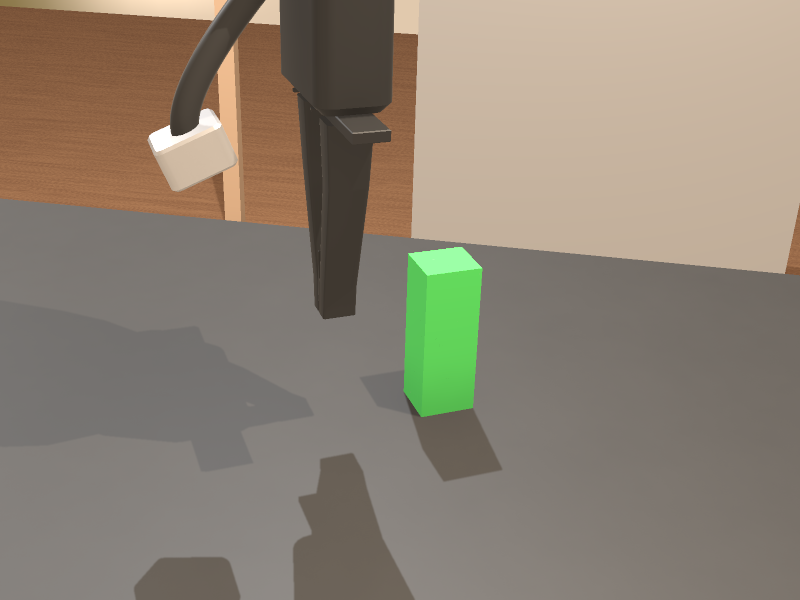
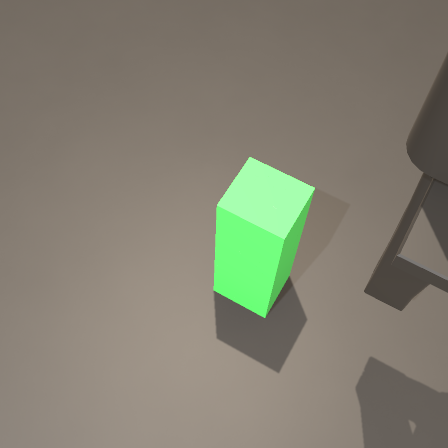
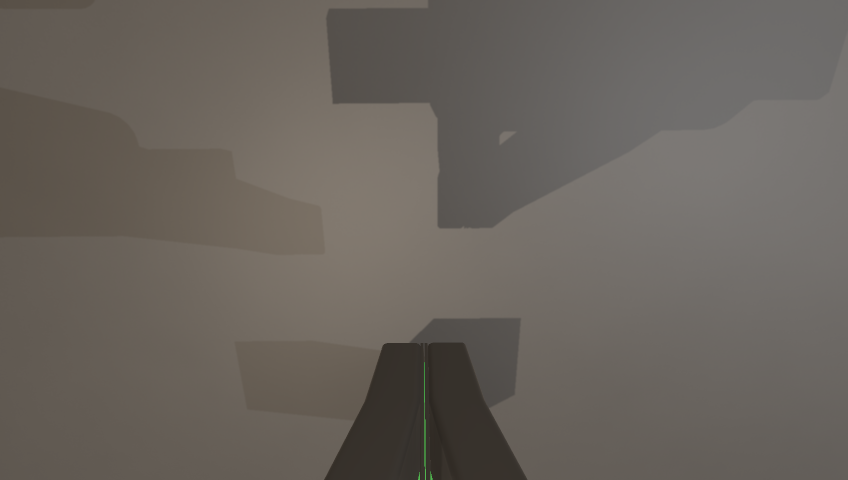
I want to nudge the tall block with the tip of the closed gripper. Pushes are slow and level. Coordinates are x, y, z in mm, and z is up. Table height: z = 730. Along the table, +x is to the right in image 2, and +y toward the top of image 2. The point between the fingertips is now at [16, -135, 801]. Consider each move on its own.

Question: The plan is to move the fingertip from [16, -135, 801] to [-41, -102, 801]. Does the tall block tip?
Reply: Yes

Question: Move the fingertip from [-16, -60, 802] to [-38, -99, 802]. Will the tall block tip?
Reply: Yes

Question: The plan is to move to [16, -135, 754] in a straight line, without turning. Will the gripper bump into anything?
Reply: No.

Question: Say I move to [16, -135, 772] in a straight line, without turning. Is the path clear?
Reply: Yes

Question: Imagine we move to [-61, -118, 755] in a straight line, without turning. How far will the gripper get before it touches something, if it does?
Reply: About 47 mm
